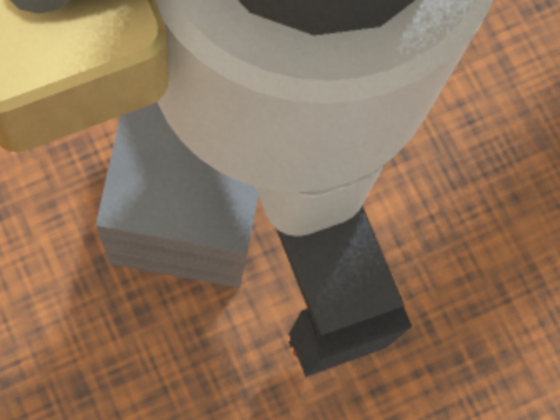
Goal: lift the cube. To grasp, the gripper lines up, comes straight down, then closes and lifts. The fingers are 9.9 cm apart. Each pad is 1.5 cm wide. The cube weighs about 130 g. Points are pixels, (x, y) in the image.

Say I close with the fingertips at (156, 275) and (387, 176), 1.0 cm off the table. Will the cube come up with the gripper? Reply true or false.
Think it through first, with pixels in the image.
Way in: a finger hits the cube at (138, 229).
Answer: false
